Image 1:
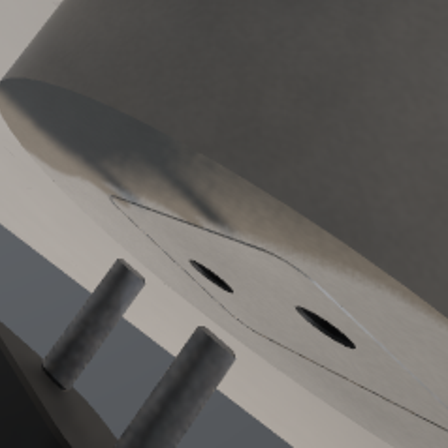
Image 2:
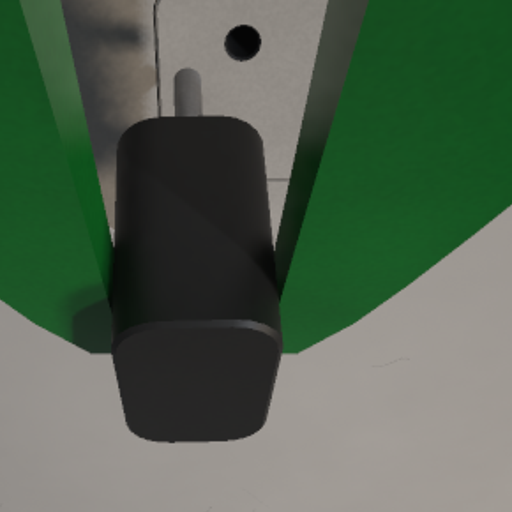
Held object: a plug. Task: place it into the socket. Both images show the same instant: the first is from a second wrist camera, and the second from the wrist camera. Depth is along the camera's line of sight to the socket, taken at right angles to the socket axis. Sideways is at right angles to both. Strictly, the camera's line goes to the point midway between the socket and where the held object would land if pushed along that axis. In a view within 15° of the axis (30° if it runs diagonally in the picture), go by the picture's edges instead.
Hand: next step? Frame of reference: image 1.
Swing the plug's tail end 3.4° right and 7.2° towards the camera, pivoting on its tip. Shift the plug 7.7 mm right and 5.2 mm away from the camera. Then guide it straight in.
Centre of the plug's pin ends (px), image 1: (171, 299)
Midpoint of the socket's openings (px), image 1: (262, 299)
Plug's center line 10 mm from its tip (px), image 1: (122, 368)
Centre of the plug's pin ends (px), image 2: (187, 125)
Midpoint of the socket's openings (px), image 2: (239, 96)
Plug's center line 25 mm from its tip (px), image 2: (191, 238)
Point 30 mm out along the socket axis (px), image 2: (246, 207)
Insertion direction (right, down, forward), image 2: [0.00, -0.83, 0.56]
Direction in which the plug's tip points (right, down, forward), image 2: [-0.03, -0.90, 0.44]
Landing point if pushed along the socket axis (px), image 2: (187, 99)
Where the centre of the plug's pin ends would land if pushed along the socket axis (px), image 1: (204, 246)
